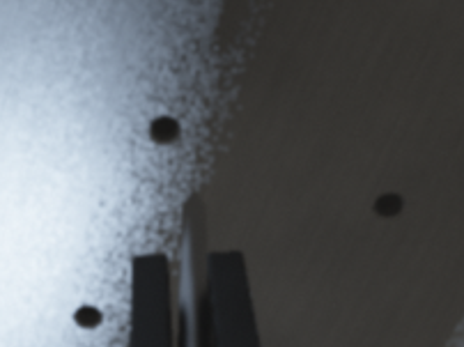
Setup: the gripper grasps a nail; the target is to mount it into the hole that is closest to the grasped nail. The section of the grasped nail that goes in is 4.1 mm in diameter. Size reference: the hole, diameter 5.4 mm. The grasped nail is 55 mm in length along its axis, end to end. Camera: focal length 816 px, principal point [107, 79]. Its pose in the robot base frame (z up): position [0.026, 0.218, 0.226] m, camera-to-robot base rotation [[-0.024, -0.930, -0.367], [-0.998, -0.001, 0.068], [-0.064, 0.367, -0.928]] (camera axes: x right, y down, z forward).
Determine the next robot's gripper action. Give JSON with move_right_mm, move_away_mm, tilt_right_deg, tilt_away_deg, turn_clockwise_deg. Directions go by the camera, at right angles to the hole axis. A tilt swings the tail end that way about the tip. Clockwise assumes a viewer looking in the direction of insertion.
{"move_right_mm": -4.9, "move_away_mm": -0.5, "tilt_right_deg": 2, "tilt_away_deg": 0, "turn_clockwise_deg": 0}
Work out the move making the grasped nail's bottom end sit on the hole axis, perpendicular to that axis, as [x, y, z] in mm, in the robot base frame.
[0.3, 4.9, 0.0]
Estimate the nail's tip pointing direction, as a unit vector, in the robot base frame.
[0.00, -0.04, -1.00]
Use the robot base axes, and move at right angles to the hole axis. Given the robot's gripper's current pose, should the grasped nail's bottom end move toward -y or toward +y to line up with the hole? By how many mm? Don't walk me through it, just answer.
5 mm +y
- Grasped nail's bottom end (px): [194, 191]
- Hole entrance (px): [164, 130]
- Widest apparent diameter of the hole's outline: 28 px
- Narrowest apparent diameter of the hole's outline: 25 px
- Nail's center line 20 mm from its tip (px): [194, 260]
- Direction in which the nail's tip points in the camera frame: [0.10, -0.37, 0.92]
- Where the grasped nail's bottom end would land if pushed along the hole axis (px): [190, 132]
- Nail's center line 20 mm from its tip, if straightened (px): [199, 260]
